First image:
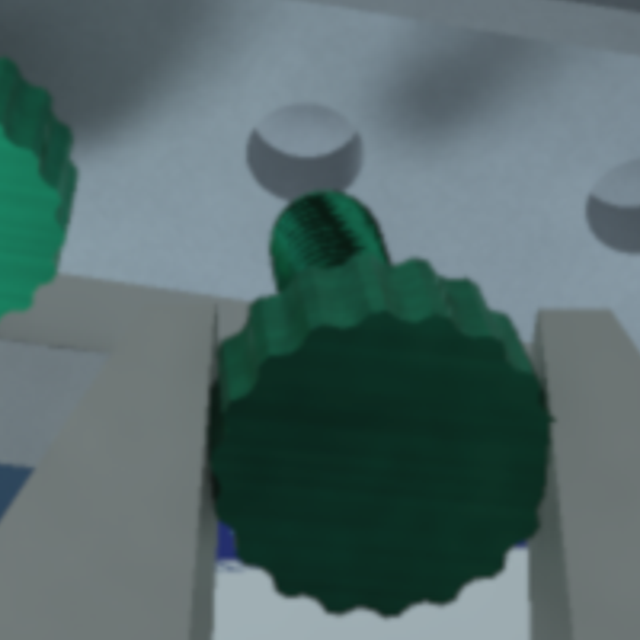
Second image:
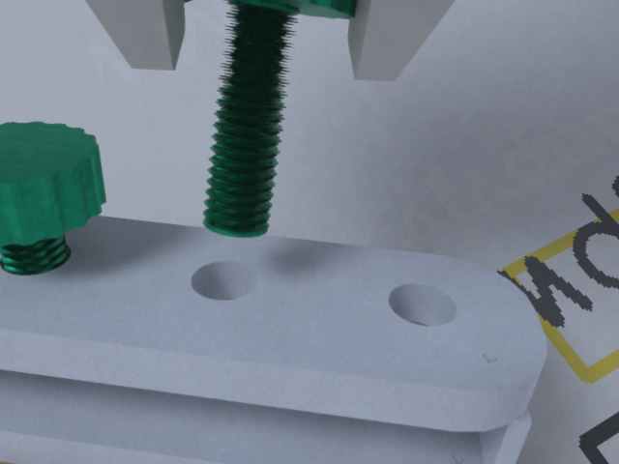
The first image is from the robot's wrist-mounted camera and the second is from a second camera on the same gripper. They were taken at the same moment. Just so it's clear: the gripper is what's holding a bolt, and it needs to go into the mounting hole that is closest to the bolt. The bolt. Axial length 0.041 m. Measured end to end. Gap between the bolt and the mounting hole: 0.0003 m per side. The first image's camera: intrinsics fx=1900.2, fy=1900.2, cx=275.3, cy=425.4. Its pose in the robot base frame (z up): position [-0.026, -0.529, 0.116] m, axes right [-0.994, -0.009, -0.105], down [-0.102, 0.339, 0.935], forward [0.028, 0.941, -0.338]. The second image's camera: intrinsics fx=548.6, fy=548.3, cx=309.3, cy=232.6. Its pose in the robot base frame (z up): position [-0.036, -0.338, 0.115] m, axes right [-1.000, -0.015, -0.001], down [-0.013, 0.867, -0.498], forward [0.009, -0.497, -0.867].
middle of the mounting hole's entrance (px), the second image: (224, 279)
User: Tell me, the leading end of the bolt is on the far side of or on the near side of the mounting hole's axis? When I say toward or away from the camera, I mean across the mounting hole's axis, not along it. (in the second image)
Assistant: near side
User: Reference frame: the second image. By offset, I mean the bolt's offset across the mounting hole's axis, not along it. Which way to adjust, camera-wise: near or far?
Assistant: Far.
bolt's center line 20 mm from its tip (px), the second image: (253, 89)
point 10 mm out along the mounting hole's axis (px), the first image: (302, 217)
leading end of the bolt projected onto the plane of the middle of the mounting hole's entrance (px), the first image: (325, 171)
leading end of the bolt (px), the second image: (235, 227)
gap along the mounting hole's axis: 11 mm
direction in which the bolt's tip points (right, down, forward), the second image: [-0.16, 0.94, 0.30]
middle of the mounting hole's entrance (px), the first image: (305, 154)
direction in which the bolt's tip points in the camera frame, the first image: [-0.08, -0.47, 0.88]
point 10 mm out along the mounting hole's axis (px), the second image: (223, 225)
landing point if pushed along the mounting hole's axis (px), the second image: (235, 286)
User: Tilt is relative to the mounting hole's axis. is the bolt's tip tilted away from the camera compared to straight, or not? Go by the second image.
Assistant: no
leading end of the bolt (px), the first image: (324, 240)
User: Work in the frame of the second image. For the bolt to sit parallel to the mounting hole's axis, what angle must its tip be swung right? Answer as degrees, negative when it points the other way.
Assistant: +7
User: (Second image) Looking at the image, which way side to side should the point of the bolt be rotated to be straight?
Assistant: Right
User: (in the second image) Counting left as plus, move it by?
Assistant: 2 mm
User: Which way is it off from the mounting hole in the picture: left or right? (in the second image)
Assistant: Right
